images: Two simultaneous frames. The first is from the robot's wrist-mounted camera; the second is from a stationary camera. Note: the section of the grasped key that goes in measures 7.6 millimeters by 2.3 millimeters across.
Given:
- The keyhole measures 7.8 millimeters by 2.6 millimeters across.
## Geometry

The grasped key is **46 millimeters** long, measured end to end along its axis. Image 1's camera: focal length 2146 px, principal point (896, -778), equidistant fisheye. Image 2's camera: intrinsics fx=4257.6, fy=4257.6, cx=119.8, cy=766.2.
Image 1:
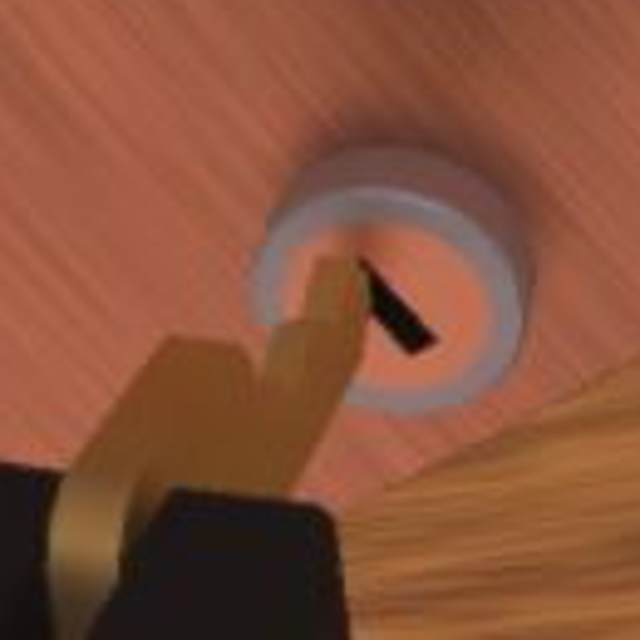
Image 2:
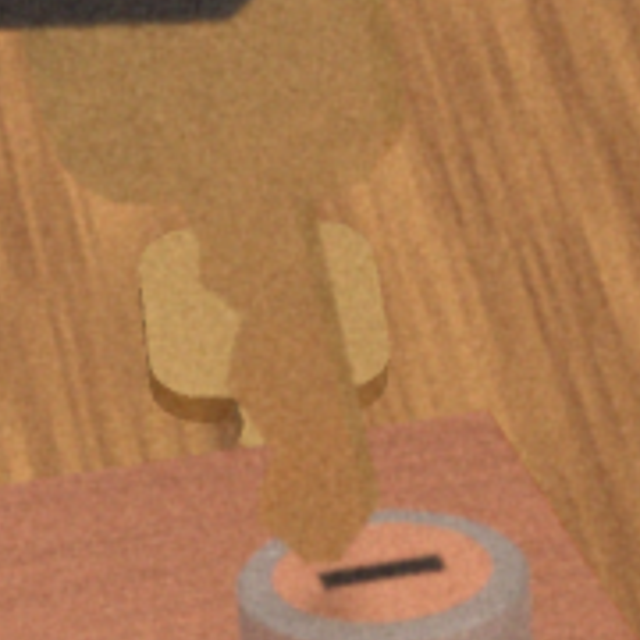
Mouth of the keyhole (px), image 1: (387, 307)
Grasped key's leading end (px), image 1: (351, 287)
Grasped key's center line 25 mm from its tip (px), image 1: (237, 484)
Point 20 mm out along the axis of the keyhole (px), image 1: (336, 498)
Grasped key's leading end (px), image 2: (328, 554)
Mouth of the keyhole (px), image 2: (382, 572)
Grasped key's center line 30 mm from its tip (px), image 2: (221, 104)
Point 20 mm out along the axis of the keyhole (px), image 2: (363, 270)
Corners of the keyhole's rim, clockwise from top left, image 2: (315, 573), (438, 553), (448, 571), (324, 590)
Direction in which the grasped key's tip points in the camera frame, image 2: [0.23, 0.84, 0.49]
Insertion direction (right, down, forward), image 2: [0.09, 0.87, 0.48]
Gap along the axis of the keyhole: 2 mm
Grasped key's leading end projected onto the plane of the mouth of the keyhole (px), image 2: (330, 579)
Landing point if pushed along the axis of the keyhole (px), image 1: (356, 272)
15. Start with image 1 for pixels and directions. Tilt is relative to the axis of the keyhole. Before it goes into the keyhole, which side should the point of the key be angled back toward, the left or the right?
It should be angled back toward the left.
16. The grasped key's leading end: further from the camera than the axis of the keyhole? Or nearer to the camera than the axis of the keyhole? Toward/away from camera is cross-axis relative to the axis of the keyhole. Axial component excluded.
Nearer
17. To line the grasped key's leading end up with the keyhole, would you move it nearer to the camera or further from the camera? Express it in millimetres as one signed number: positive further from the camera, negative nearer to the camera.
2
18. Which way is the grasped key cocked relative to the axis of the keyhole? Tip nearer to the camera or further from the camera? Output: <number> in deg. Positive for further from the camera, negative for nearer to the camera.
6
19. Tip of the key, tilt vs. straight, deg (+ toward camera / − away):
-6°
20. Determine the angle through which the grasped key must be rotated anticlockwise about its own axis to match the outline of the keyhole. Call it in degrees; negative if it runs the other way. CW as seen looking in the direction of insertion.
34
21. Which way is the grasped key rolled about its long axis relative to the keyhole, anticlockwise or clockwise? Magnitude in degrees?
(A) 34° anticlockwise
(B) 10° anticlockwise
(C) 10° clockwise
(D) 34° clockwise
D
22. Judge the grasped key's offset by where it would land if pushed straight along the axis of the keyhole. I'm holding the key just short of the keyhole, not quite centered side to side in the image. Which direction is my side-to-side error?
Leftward.
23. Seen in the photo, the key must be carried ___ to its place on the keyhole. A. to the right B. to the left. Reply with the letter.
A
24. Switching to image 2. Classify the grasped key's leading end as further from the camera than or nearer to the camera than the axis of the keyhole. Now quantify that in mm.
Nearer, 1 mm
